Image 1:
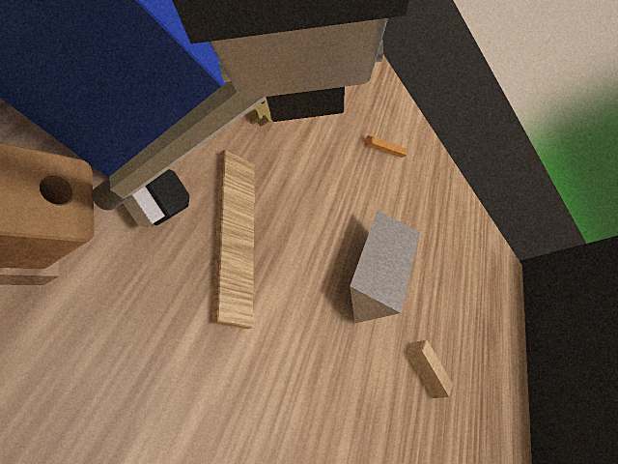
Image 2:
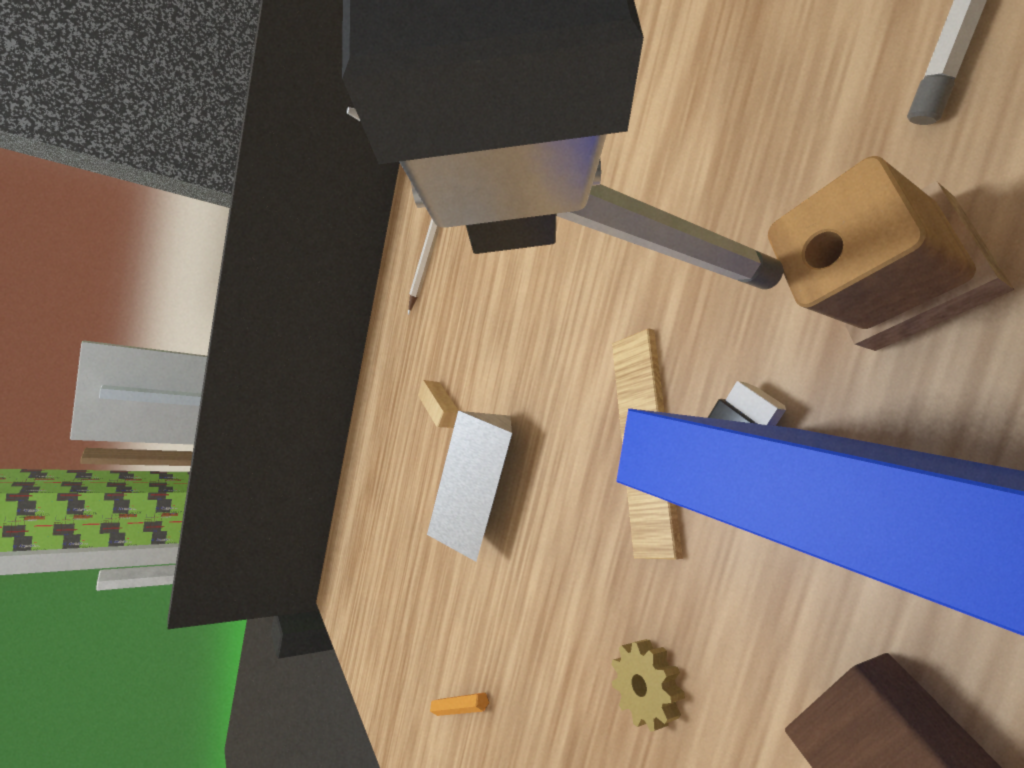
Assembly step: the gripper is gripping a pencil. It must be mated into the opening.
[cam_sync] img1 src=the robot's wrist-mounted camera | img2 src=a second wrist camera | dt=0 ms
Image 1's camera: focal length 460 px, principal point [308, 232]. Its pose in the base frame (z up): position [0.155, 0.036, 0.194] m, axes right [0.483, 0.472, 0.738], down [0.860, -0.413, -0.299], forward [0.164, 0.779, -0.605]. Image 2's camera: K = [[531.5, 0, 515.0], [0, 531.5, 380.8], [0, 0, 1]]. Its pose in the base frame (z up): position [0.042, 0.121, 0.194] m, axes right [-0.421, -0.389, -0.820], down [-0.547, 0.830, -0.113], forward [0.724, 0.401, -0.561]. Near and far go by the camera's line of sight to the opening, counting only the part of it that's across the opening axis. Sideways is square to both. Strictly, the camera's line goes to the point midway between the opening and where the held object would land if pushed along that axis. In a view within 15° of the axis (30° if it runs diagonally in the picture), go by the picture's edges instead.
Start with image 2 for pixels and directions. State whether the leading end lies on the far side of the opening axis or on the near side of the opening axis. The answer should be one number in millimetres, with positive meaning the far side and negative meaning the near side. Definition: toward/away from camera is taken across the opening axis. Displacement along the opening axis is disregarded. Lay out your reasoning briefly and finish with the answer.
Image 2: leading end at [769, 274], opening at [822, 249]
Image 1: leading end at [104, 198], opening at [57, 189]
Let g be the gap along the axis, d the offset away from image 2's camera, and s the offset downward in image 2
s ≈ 11.3 mm
In image 2 it looks 7.6 mm out along the axis: 0.52 g + 0.85 d - 0.06 s = 7.6
In image 1 it looks 7.8 mm out along the axis: 0.51 g - 0.25 d + 0.82 s = 7.8
Solving: g = 1.5 mm, d = 8.8 mm
Final answer: +8.8
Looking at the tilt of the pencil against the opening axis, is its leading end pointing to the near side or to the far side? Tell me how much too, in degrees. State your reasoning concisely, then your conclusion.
Leading end at [769, 274]
50 mm back along its center line: [651, 228]
If it were straight, that would be at [651, 225]
The difference has a component of 1.7 px to the near side
At about 2.98 px/mm, that's 1.7 / 2.98 = 0.6 mm
Its back end leans asin(0.6 / 50) = 1° that way, so its leading end points to the far side
Final answer: 1° to the far side
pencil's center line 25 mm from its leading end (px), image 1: [142, 169]
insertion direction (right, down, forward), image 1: [-0.74, 0.30, 0.61]
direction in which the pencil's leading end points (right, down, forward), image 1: [-0.74, 0.31, 0.60]
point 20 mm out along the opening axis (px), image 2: [782, 228]
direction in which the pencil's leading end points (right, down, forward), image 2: [0.82, 0.10, 0.57]
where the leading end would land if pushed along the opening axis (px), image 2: [772, 275]
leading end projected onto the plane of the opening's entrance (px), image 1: [102, 200]
